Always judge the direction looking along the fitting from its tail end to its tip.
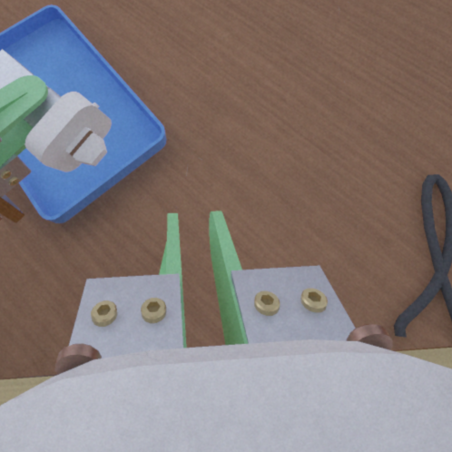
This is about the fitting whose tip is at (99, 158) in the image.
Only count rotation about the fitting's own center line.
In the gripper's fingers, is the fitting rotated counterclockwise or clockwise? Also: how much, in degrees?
18 degrees clockwise

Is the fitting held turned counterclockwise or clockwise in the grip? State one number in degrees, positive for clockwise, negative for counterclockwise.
18
